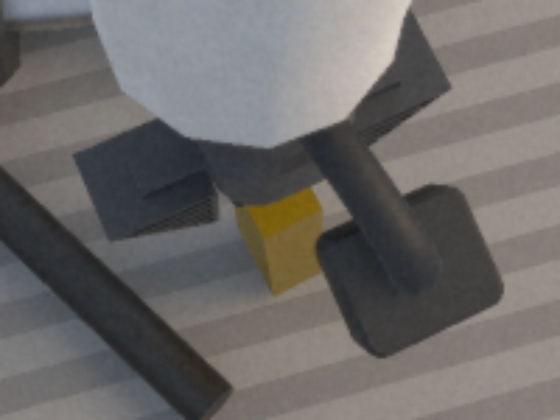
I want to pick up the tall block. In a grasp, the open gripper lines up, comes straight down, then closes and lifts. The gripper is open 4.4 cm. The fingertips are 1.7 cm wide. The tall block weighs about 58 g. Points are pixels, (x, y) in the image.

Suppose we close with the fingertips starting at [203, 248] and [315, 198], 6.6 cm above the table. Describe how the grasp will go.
It's held firmly, and lifts cleanly.
